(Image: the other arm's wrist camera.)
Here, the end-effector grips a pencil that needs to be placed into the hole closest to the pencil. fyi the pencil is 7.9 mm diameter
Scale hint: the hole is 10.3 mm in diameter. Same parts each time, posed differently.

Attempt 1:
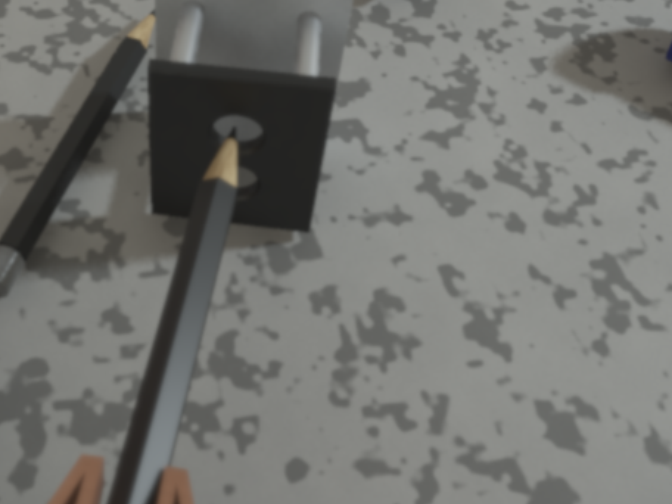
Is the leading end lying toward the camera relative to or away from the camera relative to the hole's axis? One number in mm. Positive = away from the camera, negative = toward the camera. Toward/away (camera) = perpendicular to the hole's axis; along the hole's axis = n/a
-2.6

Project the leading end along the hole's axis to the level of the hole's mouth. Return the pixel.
(234, 126)

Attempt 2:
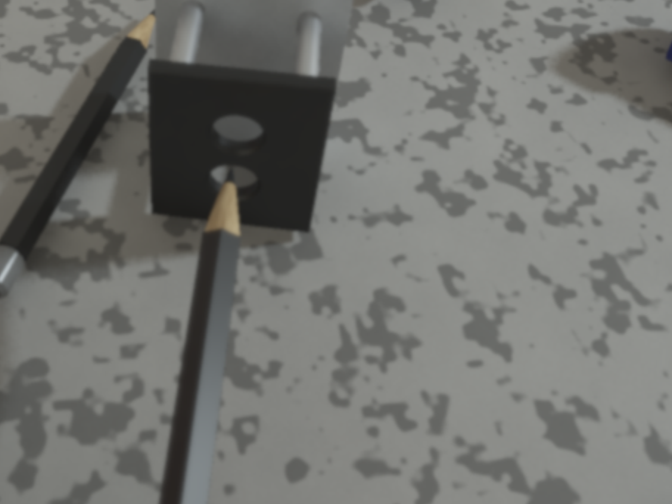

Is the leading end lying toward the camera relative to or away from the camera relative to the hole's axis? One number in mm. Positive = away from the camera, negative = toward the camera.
0.3

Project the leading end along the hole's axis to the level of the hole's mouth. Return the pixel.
(235, 136)

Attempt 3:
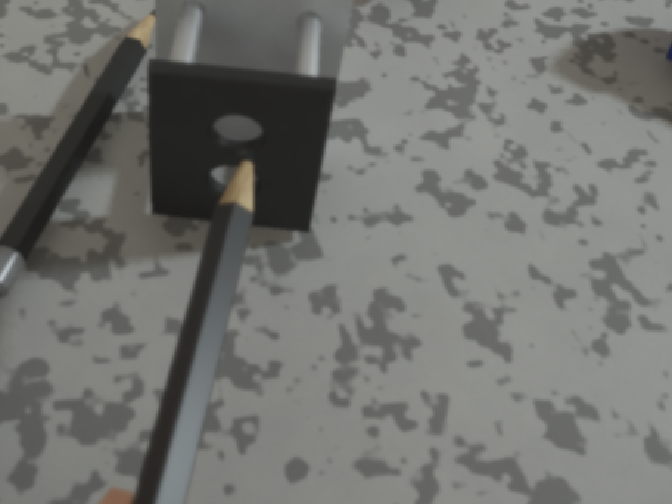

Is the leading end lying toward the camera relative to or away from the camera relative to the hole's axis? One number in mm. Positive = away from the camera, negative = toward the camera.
-1.9

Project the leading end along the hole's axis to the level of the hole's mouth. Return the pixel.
(252, 131)

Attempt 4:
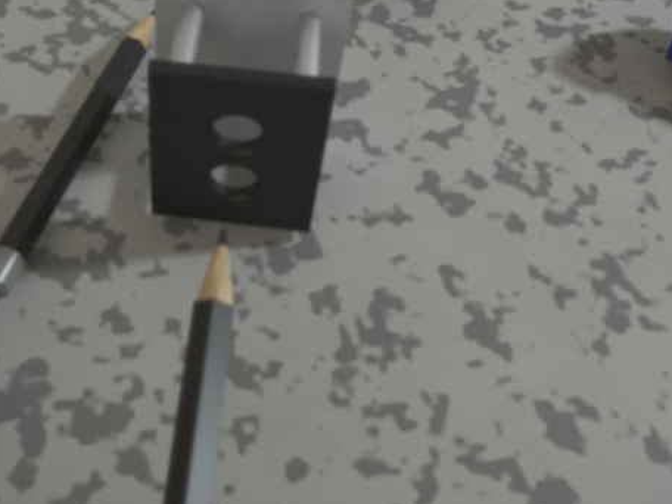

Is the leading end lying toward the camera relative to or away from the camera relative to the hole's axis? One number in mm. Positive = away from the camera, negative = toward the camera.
0.0

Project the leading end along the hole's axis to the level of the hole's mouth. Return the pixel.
(236, 135)
